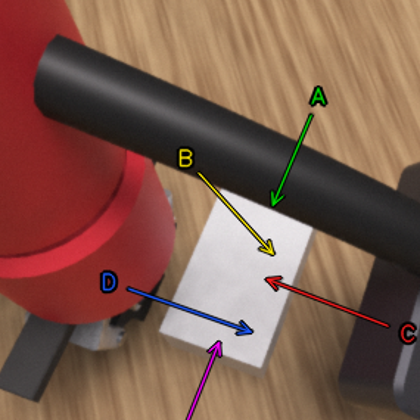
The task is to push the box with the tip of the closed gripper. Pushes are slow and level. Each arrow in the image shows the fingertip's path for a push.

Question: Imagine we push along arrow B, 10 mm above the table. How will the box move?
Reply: It slides, and turns clockwise by about 25° (seen from above).
